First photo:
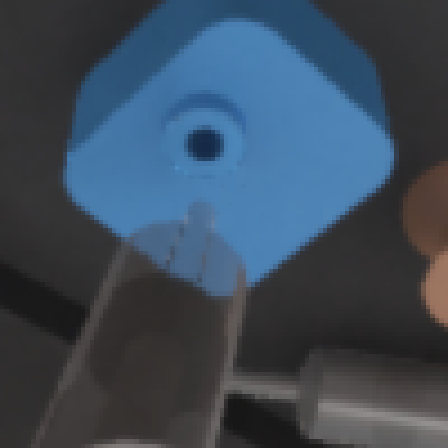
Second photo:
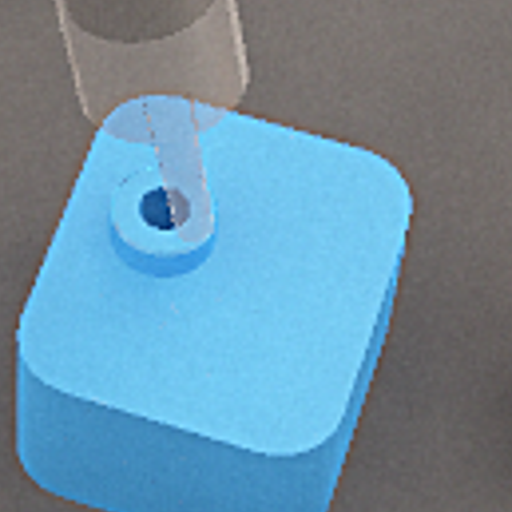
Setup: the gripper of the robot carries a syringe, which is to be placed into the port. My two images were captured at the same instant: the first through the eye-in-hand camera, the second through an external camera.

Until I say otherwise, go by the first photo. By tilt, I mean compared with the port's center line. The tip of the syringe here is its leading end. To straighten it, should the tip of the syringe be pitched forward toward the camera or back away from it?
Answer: The tip should be pitched forward toward the camera.

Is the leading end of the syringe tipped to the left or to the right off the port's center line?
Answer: Right

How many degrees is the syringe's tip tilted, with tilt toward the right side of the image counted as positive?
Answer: 7°

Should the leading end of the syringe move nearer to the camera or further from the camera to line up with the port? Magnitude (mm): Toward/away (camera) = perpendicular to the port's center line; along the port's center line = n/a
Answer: 7.6 mm nearer
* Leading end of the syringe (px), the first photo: [202, 213]
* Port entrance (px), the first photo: [204, 145]
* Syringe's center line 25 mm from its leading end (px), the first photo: [177, 288]
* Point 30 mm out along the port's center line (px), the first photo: [202, 268]
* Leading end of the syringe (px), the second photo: [194, 228]
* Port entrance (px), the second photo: [164, 208]
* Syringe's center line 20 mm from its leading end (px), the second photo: [167, 104]
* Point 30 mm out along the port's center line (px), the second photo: [177, 49]
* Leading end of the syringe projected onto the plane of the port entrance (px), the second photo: [191, 261]
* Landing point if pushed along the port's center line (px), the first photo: [202, 188]

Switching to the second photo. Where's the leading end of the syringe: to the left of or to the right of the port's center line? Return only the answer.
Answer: Right

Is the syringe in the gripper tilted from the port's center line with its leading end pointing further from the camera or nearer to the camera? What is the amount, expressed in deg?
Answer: 7 deg nearer

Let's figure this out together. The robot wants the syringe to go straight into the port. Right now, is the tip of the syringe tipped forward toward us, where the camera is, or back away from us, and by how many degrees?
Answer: Forward toward us, 7 degrees.

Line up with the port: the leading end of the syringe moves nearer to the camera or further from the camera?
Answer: Further

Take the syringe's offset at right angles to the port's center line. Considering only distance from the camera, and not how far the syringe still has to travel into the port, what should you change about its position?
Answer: Move it farther from the camera
